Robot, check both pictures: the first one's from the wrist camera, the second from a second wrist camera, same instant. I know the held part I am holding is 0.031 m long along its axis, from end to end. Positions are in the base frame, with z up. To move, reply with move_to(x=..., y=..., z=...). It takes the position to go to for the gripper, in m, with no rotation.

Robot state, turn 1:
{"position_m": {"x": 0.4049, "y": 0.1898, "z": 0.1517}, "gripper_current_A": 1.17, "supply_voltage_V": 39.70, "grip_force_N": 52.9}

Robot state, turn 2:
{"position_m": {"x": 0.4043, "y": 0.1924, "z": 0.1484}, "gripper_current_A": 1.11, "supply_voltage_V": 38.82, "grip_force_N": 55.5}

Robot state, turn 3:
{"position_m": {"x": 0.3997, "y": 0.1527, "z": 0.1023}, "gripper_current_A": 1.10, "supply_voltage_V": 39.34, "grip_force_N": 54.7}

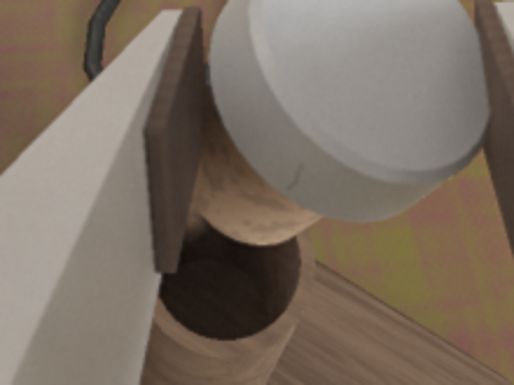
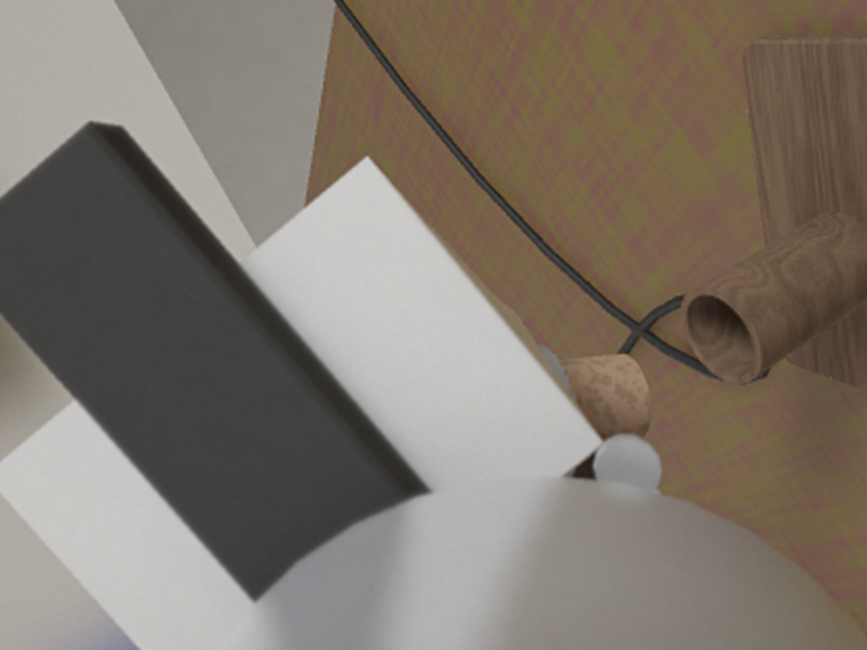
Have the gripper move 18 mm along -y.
move_to(x=0.3997, y=0.1347, z=0.1023)
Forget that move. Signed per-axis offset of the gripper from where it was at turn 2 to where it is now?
{"x": -0.0046, "y": -0.0397, "z": -0.0461}
